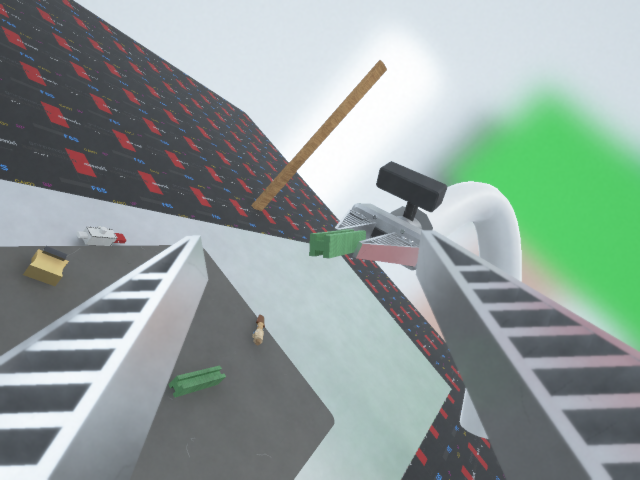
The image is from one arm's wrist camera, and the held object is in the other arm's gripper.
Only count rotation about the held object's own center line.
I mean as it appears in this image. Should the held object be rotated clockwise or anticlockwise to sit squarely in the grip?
Clockwise

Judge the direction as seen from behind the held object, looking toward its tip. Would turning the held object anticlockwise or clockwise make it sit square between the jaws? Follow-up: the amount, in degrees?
Anticlockwise, 23°

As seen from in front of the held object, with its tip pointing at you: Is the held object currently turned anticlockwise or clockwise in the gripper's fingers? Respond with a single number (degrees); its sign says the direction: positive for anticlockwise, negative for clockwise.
23

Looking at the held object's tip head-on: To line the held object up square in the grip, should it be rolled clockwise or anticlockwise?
Clockwise
